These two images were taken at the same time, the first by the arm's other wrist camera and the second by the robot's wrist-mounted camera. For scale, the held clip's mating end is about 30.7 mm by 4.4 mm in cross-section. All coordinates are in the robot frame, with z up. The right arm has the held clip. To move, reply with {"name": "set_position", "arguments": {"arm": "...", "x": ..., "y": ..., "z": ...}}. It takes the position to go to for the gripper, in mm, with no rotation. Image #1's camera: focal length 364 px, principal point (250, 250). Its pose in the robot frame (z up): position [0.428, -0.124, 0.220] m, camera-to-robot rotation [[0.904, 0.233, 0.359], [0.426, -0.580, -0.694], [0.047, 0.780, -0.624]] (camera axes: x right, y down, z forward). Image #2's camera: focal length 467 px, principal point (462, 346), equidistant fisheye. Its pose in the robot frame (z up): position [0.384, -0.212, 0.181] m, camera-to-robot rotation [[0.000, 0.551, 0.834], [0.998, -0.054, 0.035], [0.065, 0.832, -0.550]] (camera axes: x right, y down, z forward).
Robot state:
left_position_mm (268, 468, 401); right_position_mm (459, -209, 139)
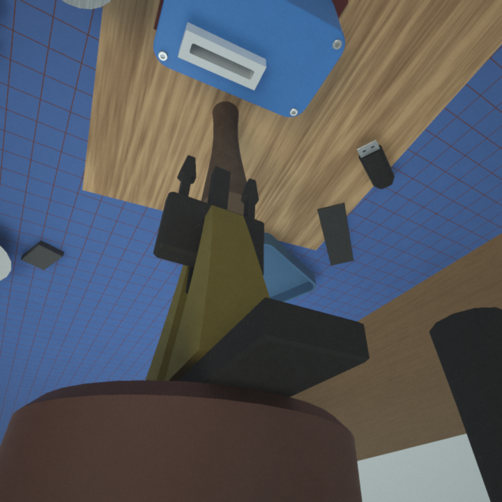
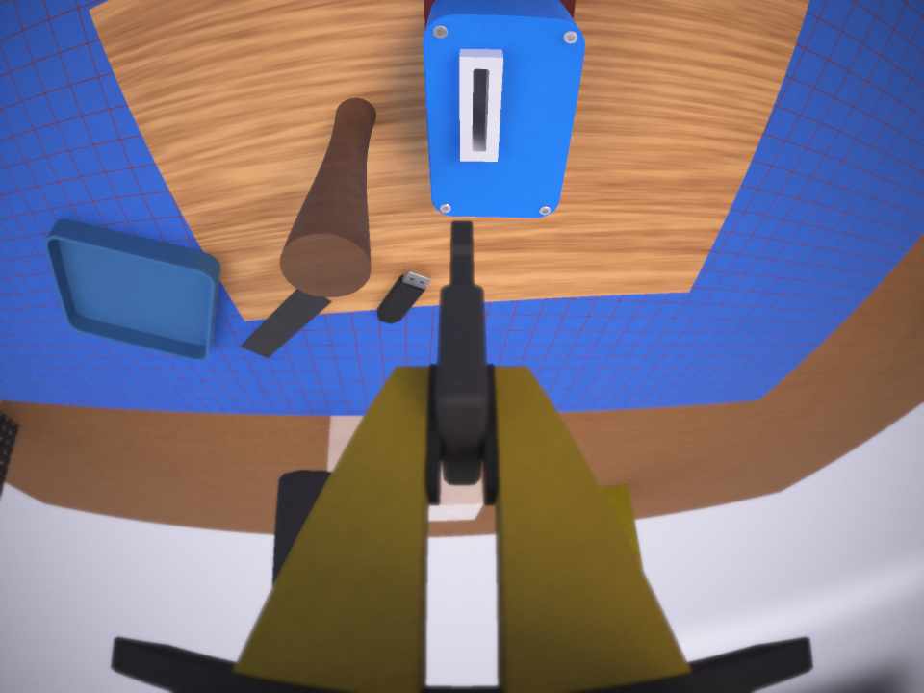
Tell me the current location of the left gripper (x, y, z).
(268, 468, 401)
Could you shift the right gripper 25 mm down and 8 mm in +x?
{"name": "set_position", "arguments": {"arm": "right", "x": 467, "y": -209, "z": 114}}
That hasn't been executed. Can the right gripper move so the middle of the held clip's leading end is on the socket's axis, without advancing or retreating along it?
{"name": "set_position", "arguments": {"arm": "right", "x": 455, "y": -204, "z": 139}}
